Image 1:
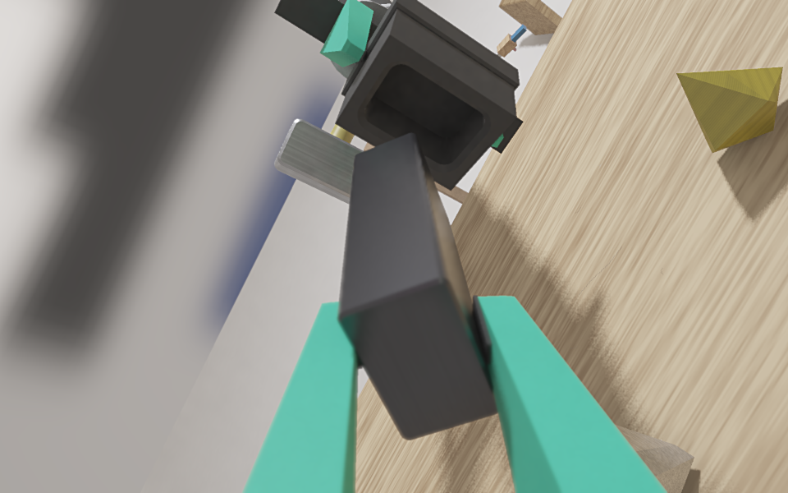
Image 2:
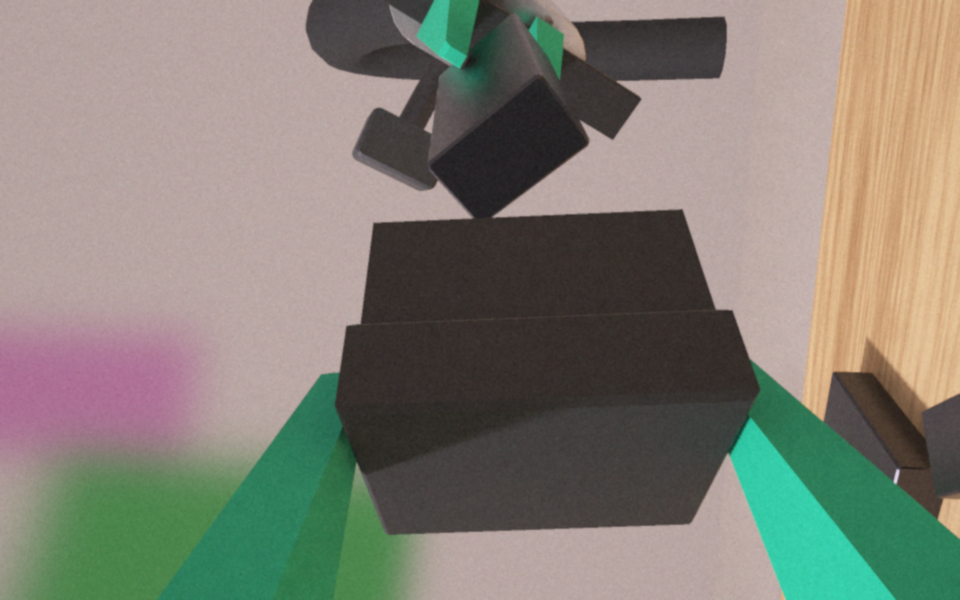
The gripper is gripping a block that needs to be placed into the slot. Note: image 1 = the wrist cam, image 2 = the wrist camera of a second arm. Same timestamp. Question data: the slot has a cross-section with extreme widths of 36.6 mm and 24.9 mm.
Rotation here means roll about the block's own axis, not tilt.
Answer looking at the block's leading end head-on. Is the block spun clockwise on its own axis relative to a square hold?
yes

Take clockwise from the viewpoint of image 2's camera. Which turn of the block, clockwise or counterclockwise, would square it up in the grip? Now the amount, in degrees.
counterclockwise, 20.5 deg

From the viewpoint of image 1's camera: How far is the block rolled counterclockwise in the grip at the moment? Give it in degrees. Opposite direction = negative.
20.5

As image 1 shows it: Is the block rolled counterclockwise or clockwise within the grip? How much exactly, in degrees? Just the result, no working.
counterclockwise, 20.5 deg
